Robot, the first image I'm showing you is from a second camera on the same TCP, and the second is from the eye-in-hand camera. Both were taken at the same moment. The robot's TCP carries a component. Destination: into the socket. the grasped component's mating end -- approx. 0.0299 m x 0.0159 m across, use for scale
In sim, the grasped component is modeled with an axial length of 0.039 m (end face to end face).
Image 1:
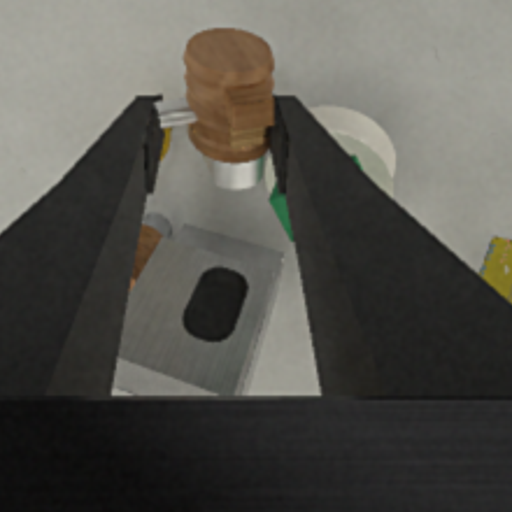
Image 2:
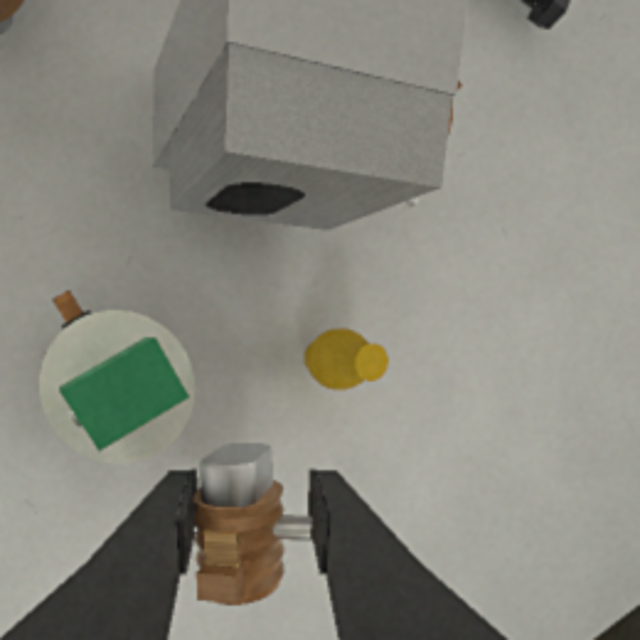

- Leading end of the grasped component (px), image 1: (230, 161)
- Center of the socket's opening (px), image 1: (216, 301)
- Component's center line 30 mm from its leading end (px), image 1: (228, 77)
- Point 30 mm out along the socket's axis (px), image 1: (221, 245)
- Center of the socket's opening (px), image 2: (252, 200)
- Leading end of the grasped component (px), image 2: (237, 452)
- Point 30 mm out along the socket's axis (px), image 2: (246, 323)
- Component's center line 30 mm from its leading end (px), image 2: (240, 551)
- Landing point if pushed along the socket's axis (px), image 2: (249, 202)
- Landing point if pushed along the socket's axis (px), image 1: (218, 296)

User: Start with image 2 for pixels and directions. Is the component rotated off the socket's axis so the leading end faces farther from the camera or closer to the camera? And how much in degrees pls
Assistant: Closer, 2 degrees

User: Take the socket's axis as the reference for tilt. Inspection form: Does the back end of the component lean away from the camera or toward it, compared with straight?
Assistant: The back end leans 2° away from the camera.

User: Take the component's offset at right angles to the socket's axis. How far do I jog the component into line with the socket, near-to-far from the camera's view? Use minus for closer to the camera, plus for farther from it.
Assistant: -2 mm

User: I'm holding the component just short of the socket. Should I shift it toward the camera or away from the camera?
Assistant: I should shift it toward the camera.

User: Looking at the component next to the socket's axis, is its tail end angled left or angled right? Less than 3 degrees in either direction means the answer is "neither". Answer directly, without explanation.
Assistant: Right

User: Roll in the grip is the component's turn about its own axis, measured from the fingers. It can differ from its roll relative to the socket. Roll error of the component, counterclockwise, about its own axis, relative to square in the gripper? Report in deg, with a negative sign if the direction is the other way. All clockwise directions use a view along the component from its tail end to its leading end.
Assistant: +15

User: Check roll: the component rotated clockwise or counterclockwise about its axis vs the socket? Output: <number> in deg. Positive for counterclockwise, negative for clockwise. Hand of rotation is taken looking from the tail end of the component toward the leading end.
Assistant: +34

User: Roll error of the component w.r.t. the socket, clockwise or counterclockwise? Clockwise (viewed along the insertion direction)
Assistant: Counterclockwise
